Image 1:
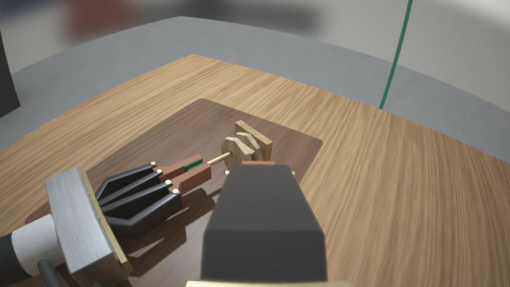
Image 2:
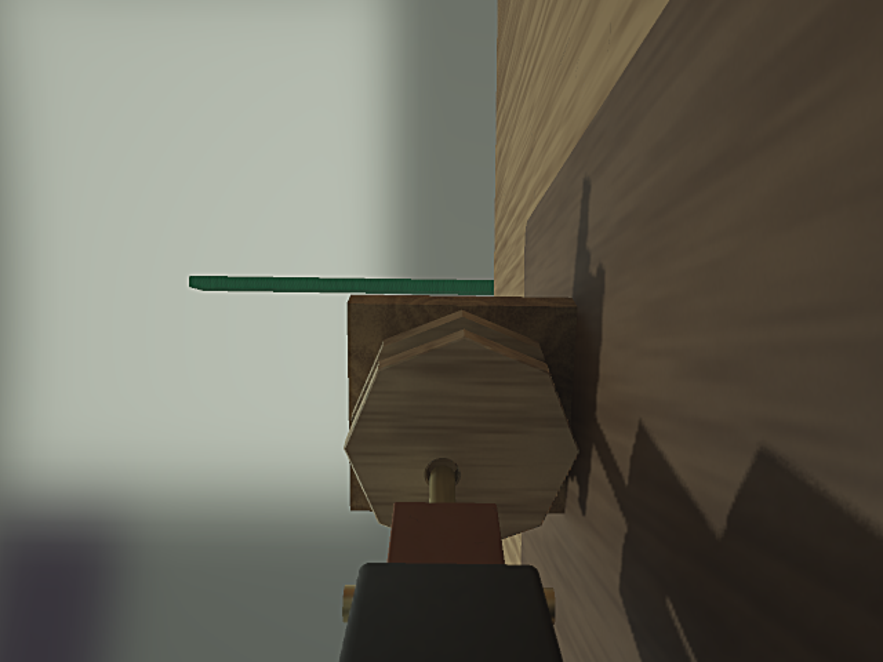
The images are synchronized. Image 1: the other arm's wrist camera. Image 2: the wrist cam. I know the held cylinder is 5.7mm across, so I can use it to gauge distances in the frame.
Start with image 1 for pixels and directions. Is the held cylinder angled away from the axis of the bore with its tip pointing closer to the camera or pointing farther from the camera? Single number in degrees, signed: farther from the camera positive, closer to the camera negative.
-0.1
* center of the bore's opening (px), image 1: x=230, y=153
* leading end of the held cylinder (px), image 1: x=230, y=153
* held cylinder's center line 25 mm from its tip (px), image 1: x=213, y=162
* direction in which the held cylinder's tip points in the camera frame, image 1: [0.73, -0.35, 0.58]
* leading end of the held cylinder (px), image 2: x=442, y=476
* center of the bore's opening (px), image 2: x=442, y=474
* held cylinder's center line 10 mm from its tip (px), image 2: x=442, y=497
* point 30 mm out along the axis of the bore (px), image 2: x=442, y=542
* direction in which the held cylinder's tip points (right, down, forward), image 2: [0.00, -0.28, 0.96]
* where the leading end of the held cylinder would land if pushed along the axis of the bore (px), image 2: x=442, y=476
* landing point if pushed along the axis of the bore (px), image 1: x=230, y=153
